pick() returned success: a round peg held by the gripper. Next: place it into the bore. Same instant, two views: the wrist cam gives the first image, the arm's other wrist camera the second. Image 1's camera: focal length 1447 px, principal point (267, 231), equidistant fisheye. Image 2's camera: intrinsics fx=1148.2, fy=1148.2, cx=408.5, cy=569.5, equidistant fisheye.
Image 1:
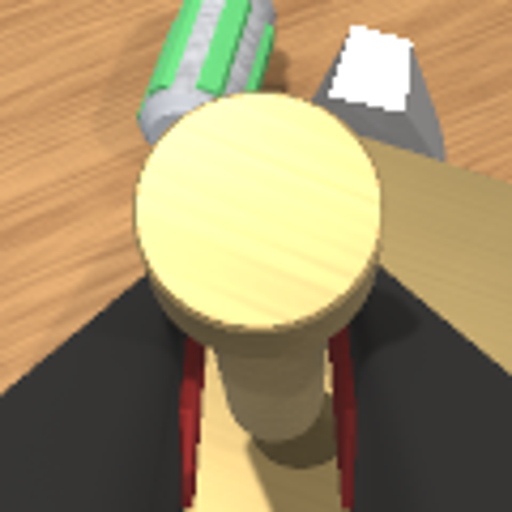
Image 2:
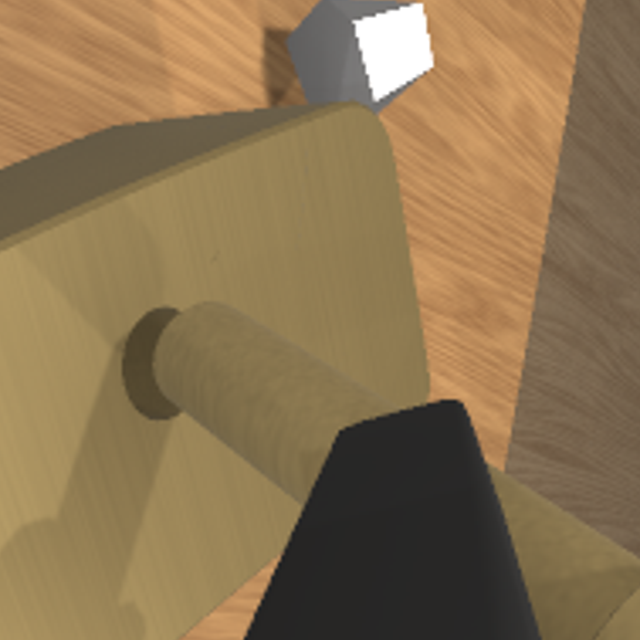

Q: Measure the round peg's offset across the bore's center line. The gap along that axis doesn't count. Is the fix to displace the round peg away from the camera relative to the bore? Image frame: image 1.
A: Yes

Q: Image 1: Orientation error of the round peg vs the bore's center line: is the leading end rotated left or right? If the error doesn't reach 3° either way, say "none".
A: none

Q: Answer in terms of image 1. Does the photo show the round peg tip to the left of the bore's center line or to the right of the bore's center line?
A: Left

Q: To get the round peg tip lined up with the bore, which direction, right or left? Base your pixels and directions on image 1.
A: Right

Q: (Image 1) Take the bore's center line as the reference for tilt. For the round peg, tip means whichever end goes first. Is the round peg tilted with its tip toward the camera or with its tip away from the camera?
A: It's tilted 23.2° with its tip away from the camera.

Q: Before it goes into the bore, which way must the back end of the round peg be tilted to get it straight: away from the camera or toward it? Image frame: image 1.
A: The back end must be tilted 23.2° away from the camera.

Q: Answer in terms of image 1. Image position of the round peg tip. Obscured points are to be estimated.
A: (275, 395)

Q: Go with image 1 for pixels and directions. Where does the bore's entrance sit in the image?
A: (300, 426)

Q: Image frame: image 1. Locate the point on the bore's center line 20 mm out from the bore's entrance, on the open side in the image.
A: (302, 347)

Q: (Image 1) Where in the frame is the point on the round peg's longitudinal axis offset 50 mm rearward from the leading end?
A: (267, 310)

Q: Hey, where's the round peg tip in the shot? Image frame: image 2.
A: (200, 352)

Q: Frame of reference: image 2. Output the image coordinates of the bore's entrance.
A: (164, 363)

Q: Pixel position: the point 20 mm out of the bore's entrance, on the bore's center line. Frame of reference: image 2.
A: (281, 373)

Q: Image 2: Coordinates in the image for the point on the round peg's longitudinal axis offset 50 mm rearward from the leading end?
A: (454, 530)

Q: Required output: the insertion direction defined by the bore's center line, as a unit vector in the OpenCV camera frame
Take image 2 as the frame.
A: [-0.84, -0.17, 0.52]

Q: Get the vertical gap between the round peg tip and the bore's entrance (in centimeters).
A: 0.97 cm

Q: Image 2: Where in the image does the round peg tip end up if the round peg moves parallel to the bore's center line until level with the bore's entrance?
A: (146, 349)

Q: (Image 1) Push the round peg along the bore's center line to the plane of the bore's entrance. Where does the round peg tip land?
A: (274, 431)

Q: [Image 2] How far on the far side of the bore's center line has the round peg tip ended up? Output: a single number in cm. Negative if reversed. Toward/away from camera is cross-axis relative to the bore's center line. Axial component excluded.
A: -0.35

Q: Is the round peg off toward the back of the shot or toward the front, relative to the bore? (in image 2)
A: Toward the front
